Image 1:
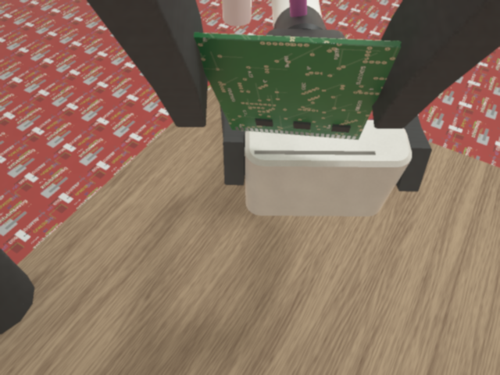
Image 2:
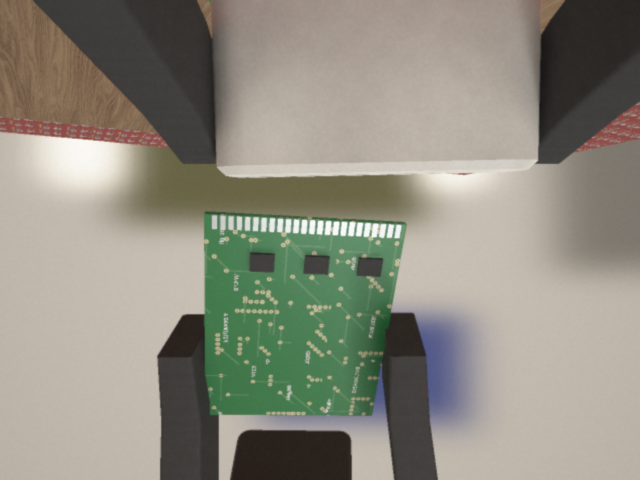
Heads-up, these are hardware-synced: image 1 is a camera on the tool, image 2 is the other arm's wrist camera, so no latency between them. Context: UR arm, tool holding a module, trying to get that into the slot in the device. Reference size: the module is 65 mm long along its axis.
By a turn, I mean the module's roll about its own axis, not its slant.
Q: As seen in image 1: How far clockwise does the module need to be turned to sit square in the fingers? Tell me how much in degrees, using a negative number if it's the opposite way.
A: -7
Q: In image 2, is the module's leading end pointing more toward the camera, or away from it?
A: toward
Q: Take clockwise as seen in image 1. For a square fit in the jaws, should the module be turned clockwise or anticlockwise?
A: anticlockwise
